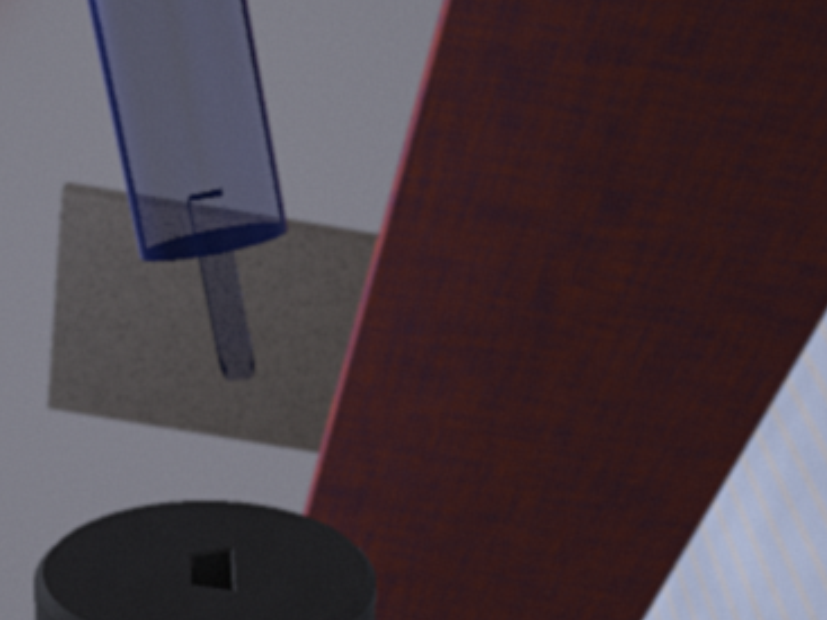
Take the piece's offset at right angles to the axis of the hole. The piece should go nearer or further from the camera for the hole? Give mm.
Nearer, 7.8 mm.
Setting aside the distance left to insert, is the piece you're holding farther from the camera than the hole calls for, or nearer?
Farther
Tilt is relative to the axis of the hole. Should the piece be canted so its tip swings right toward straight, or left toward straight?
Left
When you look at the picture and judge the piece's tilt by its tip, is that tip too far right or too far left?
The tip is too far right.
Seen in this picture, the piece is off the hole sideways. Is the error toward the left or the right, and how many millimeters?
Toward the right, 1.7 mm
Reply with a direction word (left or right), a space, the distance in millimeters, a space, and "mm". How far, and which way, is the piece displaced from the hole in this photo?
right 1.7 mm
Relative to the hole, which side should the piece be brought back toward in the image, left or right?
Left
